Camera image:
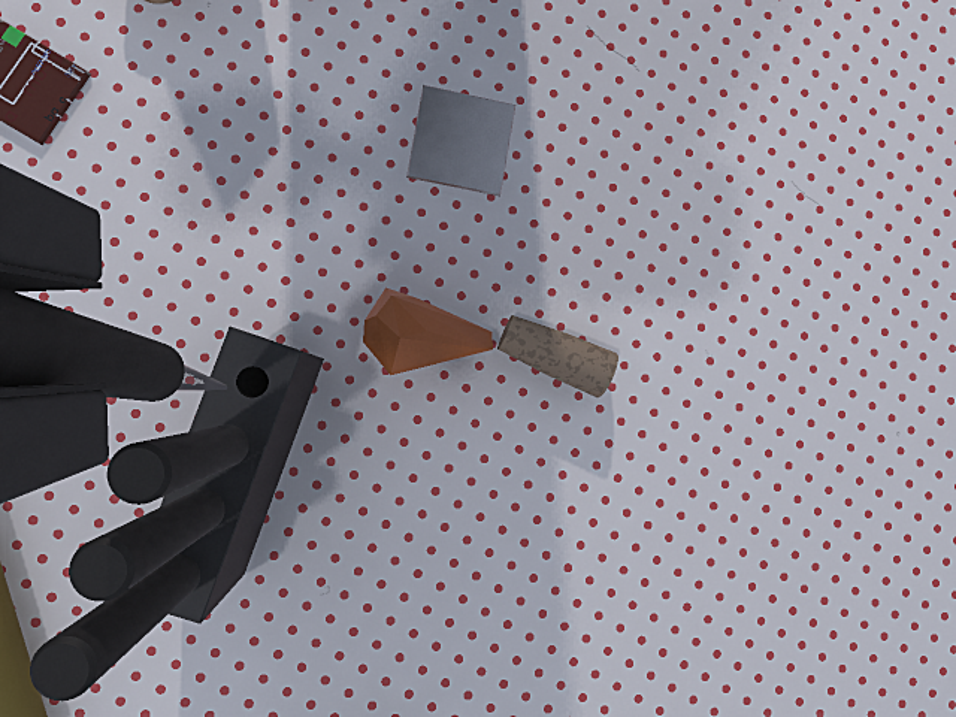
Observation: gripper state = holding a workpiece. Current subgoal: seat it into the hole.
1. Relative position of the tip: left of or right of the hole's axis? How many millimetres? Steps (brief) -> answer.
Tip at [224, 387], hole at [252, 382]
Gap along the axis ≈ 8.7 mm
Pushed straight in, it lands at [233, 387]
Its miss has a component of 18.6 px left
Scale that way ≈ 3.69 px/mm
Offset = 18.6 / 3.69 = 5.0 mm
Answer: Left, 5.0 mm

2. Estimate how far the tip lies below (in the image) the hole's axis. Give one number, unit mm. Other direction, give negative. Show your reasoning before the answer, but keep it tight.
Tip at [224, 387], hole at [252, 382]
Gap along the axis ≈ 8.7 mm
Pushed straight in, it lands at [233, 387]
Its miss has a component of 5.2 px down in the image
Scale that way ≈ 3.58 px/mm
Offset = 5.2 / 3.58 = 1.5 mm
Answer: 1.5

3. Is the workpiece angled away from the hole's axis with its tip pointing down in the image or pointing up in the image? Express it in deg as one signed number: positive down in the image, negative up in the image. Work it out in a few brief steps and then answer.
Tip at [224, 387]
50 mm back along its center line: [144, 369]
If it were straight, that would be at [144, 387]
The difference has a component of 17.5 px up in the image
At about 5.37 px/mm, that's 17.5 / 5.37 = 3.3 mm
Its back end leans asin(3.3 / 50) = 4° that way, so its tip points down in the image
Answer: 4

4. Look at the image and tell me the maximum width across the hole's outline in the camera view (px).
33 px

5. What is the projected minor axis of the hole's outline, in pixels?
31 px

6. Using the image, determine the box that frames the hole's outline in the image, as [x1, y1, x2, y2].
[236, 366, 268, 397]

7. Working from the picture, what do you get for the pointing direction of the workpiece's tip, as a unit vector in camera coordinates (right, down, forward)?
[-0.10, 0.11, 0.99]

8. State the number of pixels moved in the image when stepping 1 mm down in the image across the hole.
3.6

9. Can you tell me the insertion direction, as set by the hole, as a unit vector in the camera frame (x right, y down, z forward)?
[-0.11, 0.05, 0.99]

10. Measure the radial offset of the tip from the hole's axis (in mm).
5.3 mm
